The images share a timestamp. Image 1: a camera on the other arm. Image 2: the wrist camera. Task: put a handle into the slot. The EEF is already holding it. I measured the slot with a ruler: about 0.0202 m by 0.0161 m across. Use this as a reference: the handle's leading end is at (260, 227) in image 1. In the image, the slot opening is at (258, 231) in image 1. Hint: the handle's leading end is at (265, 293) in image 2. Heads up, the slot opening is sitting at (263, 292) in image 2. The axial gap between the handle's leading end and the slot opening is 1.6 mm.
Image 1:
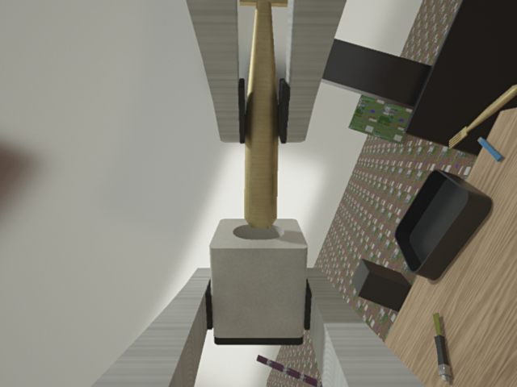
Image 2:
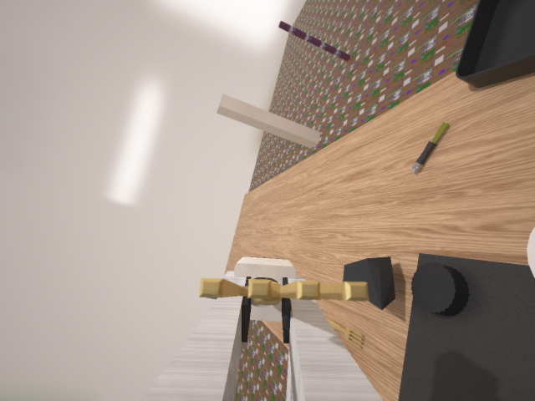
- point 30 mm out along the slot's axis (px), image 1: (258, 154)
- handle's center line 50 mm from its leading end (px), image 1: (262, 99)
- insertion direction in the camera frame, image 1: [0.00, 0.97, 0.24]
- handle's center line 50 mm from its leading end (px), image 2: (267, 292)
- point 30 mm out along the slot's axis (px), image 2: (262, 308)
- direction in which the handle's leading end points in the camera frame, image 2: [-0.03, 0.33, 0.94]
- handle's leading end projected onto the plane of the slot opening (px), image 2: (265, 292)
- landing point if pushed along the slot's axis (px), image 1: (260, 231)

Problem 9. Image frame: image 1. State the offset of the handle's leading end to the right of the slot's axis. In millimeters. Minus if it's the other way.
0.8

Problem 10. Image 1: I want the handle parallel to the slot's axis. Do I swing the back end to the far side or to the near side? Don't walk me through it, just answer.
near side

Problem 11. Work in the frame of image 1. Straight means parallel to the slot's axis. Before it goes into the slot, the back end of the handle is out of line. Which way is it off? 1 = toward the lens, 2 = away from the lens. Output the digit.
2

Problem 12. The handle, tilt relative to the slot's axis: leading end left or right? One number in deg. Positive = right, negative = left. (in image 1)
-0.8

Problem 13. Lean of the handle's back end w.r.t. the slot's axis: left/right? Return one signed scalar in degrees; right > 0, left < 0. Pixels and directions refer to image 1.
0.8

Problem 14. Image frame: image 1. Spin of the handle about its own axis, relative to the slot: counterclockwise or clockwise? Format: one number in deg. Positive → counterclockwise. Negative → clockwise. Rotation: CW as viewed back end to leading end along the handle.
2.1
